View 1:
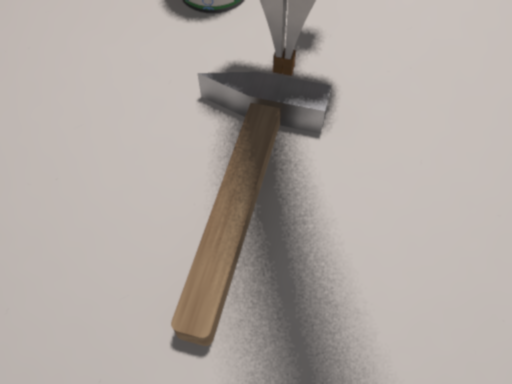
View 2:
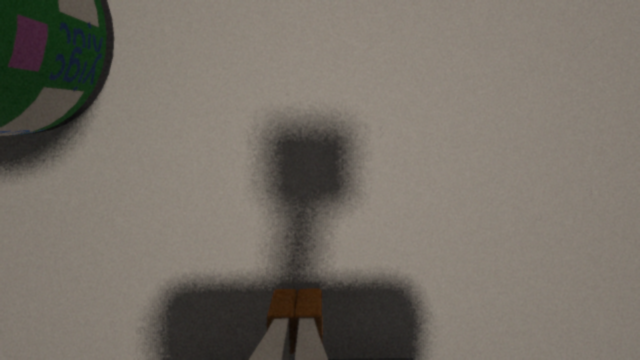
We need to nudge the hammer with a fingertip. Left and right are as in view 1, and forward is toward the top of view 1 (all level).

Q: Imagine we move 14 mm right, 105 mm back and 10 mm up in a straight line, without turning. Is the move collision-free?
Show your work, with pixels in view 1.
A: Path of the gripper's tip: (283, 69) to (306, 155)
Height above the table: 9 mm to 18 mm
After 25 mm, a finger hits the hammer at (286, 77).
Answer: No.
